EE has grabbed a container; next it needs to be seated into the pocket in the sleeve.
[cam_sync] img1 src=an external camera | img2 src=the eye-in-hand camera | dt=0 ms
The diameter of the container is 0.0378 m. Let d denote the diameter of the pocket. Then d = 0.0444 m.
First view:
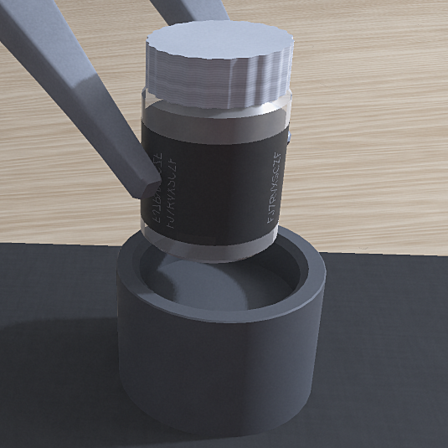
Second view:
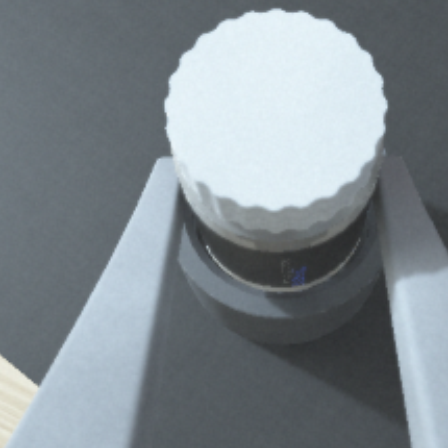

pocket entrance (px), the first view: (218, 260)
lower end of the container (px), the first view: (207, 232)
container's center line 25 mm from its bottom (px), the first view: (212, 150)
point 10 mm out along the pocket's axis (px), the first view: (219, 230)
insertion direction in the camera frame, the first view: [0.07, 0.87, 0.49]
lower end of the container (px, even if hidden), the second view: (281, 213)
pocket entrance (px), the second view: (282, 199)
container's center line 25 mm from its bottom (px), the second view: (279, 173)
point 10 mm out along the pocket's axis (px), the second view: (282, 185)
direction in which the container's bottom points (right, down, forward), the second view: [0.03, 0.34, 0.94]
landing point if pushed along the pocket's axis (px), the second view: (281, 222)
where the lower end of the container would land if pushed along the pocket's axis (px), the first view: (206, 252)
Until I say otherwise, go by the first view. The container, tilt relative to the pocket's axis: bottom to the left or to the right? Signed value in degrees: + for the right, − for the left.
-1
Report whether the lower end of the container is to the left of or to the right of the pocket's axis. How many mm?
left, 3.4 mm
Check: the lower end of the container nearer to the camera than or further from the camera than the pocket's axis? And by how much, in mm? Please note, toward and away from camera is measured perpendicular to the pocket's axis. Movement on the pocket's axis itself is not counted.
further, 4.5 mm
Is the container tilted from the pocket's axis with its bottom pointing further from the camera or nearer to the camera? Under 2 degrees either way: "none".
none
